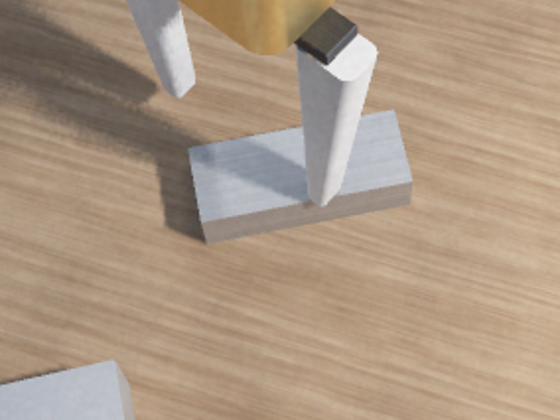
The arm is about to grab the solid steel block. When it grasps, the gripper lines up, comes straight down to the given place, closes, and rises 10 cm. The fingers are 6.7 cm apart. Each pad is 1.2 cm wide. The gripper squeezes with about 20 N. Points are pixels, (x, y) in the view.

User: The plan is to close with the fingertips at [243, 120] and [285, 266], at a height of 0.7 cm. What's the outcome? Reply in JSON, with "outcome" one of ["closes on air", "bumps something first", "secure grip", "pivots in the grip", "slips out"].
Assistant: {"outcome": "secure grip"}
